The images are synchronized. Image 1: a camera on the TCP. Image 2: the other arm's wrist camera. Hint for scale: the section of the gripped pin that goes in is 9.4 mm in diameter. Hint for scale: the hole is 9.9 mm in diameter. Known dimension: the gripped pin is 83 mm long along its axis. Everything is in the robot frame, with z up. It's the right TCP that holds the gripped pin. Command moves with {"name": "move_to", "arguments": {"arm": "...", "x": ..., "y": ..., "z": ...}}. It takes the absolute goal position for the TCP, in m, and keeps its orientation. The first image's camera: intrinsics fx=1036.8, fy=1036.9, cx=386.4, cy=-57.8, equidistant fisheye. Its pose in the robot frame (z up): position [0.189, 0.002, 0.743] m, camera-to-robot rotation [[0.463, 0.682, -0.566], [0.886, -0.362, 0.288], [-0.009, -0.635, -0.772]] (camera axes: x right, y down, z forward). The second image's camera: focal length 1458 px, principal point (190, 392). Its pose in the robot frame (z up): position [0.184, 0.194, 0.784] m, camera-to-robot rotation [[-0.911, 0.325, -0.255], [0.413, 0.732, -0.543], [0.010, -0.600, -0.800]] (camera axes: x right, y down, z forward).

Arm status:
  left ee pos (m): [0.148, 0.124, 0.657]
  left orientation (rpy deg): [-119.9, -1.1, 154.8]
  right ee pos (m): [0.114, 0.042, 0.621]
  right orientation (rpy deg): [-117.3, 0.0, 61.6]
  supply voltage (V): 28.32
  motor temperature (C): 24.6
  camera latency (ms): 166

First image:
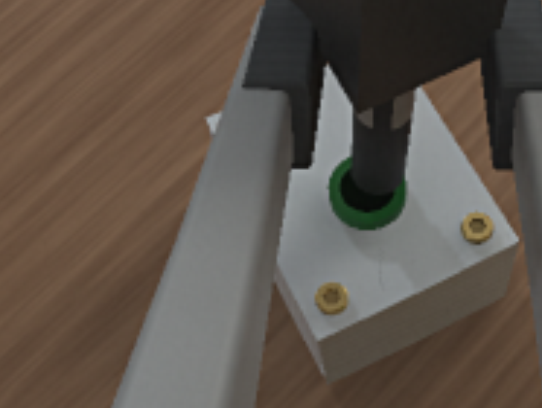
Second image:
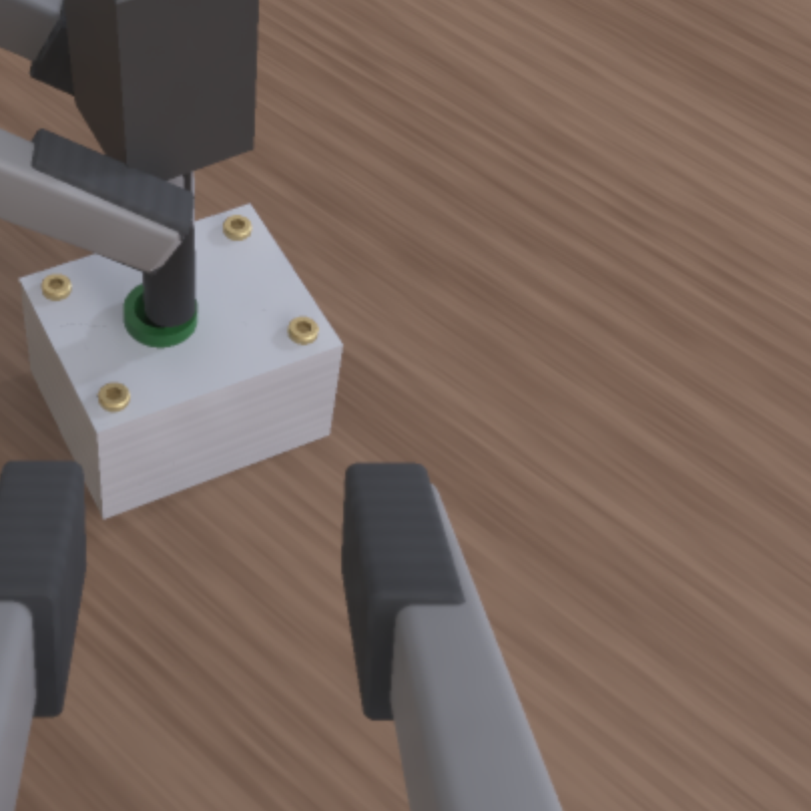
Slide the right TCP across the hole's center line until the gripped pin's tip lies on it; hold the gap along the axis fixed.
{"name": "move_to", "arguments": {"arm": "right", "x": 0.115, "y": 0.039, "z": 0.621}}
